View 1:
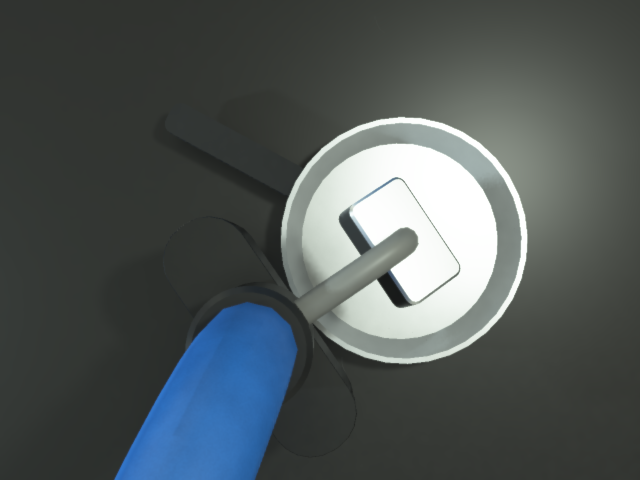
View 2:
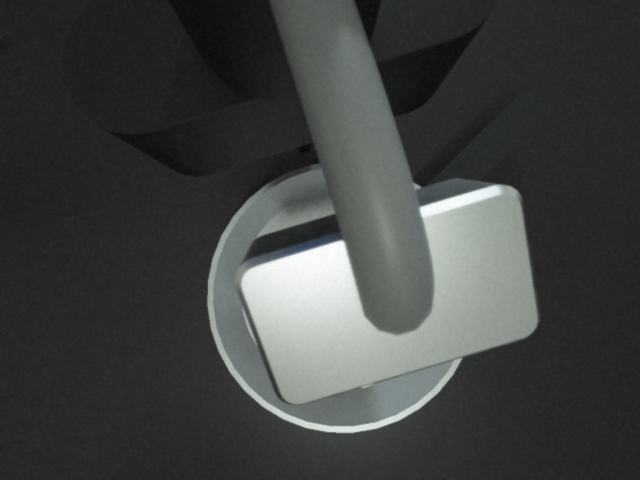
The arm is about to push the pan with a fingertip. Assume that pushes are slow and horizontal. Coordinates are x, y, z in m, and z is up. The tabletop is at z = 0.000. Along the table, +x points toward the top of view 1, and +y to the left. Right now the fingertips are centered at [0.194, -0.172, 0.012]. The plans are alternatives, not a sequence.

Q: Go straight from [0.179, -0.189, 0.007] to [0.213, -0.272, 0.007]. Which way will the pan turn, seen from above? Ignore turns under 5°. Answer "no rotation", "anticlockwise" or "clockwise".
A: anticlockwise

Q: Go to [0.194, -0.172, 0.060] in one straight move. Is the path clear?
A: Yes

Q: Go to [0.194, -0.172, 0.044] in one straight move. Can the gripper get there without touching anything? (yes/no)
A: yes

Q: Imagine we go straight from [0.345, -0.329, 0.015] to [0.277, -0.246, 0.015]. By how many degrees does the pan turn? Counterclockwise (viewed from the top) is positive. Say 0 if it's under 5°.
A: 18

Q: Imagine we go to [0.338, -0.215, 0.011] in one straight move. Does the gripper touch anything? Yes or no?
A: Yes

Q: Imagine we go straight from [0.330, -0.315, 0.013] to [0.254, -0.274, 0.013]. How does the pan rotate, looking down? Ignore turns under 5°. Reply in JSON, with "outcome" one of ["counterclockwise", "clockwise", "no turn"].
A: {"outcome": "clockwise"}

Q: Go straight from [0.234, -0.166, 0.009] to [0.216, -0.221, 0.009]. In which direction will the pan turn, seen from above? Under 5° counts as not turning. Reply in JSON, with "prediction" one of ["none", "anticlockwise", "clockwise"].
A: {"prediction": "anticlockwise"}

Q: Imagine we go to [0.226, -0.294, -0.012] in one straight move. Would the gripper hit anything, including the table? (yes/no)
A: yes

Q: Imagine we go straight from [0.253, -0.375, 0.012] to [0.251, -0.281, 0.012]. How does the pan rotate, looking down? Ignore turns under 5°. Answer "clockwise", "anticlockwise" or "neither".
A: neither
